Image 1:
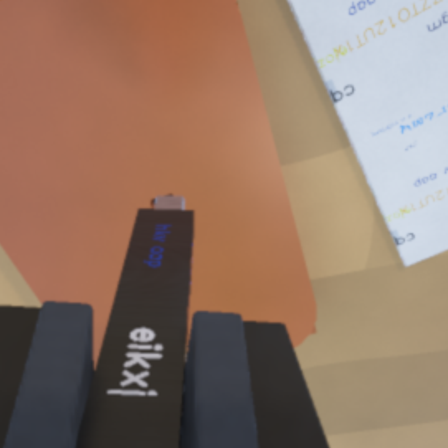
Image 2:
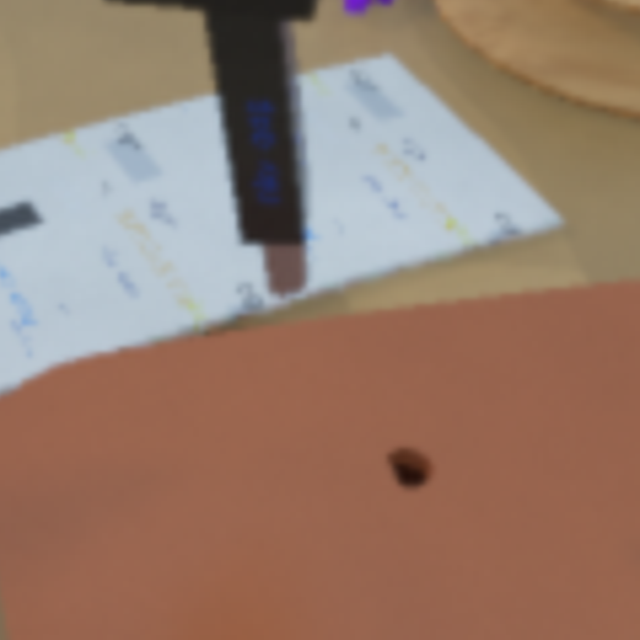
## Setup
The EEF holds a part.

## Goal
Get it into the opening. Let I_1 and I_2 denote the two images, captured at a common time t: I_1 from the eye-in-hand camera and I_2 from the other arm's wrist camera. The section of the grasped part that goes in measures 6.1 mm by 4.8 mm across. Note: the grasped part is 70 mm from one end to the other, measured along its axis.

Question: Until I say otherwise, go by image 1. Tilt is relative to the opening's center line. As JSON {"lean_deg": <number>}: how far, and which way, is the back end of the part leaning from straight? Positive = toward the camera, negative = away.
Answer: {"lean_deg": 8}
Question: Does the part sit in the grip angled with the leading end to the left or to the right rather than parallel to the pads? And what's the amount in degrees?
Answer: right, 4°
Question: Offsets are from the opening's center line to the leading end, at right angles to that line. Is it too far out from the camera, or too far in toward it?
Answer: Too far in toward the camera, 18.8 mm.
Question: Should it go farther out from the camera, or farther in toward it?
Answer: Farther out from the camera, 18.8 mm.
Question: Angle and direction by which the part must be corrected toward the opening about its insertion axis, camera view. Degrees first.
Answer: 20° counterclockwise
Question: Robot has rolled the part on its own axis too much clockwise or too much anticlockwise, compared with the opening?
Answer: clockwise
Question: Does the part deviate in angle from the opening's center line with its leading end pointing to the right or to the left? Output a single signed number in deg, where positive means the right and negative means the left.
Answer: 3
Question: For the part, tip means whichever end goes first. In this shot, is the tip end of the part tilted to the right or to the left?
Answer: It's tilted to the right.
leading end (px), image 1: (170, 203)
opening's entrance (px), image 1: (163, 203)
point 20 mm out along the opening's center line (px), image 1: (162, 249)
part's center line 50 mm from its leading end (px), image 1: (143, 373)
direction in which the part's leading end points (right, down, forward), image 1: [0.06, -0.54, 0.84]
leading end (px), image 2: (284, 280)
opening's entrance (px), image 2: (407, 468)
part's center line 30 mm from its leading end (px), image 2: (257, 76)
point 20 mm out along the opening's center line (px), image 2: (429, 364)
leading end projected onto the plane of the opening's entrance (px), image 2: (270, 443)
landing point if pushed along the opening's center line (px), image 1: (171, 135)
